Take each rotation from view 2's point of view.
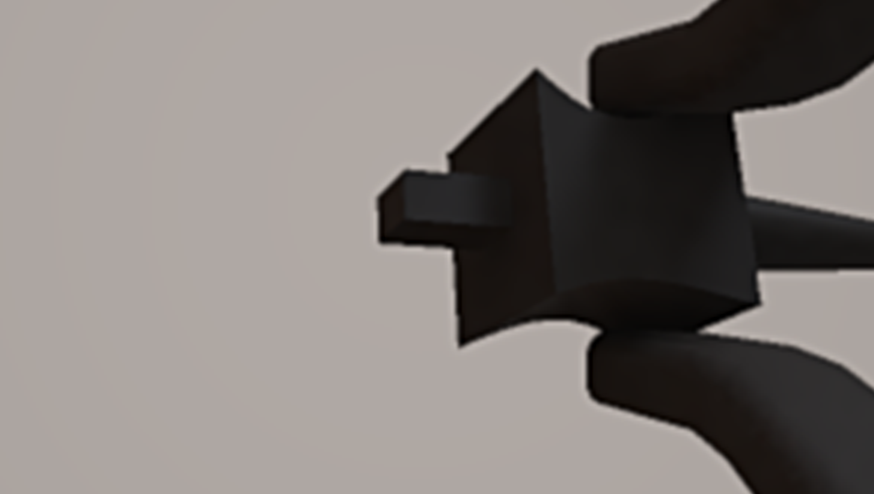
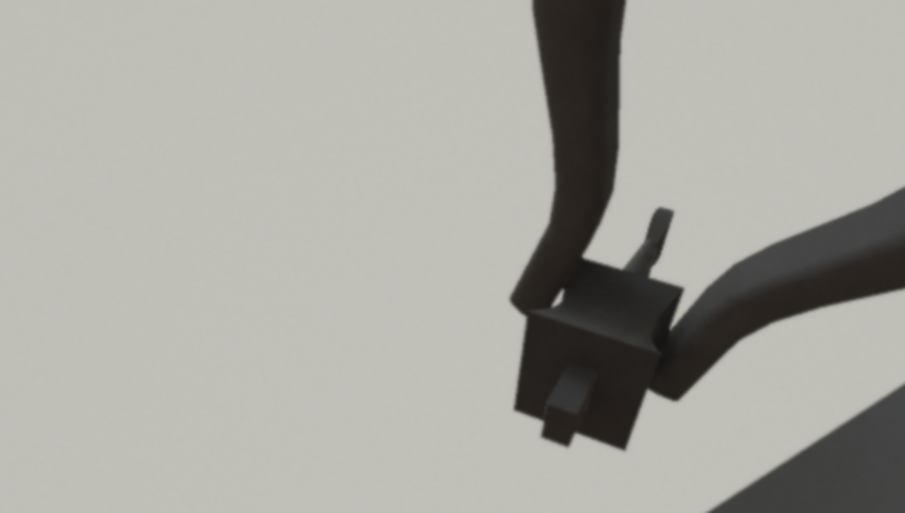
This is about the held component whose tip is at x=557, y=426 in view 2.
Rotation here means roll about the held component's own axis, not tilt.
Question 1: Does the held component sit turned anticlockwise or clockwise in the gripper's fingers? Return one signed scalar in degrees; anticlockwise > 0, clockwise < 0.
18
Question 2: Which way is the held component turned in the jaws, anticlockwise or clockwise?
anticlockwise
